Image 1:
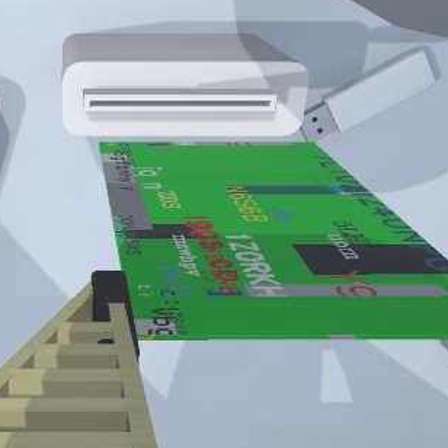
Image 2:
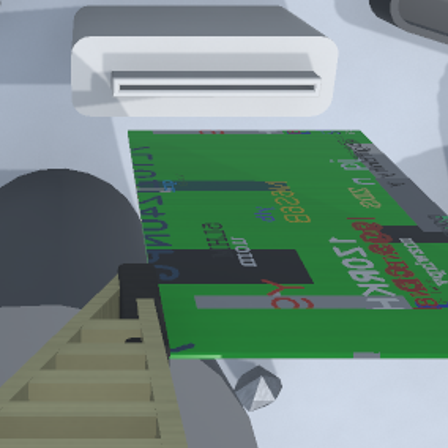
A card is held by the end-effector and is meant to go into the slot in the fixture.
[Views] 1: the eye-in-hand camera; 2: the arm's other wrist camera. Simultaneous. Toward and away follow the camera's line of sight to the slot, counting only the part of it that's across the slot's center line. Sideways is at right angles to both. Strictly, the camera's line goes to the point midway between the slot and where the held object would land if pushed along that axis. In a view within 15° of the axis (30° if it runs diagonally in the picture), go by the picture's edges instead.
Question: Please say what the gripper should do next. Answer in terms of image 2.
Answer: It's lined up and straight, so push it straight in.
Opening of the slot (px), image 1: [180, 104]
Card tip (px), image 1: [205, 143]
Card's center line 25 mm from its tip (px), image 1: [228, 178]
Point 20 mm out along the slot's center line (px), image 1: [192, 122]
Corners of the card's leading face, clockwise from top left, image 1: [104, 141], [307, 141], [307, 145], [104, 145]
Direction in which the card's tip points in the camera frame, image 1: [0.00, -0.39, 0.92]
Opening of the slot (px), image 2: [217, 87]
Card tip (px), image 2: [243, 131]
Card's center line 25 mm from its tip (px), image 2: [267, 172]
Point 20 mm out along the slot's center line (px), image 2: [230, 108]
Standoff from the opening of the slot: 38 mm
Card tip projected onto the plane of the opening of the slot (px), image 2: [216, 87]
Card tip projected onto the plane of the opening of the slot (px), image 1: [181, 103]
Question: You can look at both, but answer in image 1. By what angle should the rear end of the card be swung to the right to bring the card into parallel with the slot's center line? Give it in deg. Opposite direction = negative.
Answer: 0
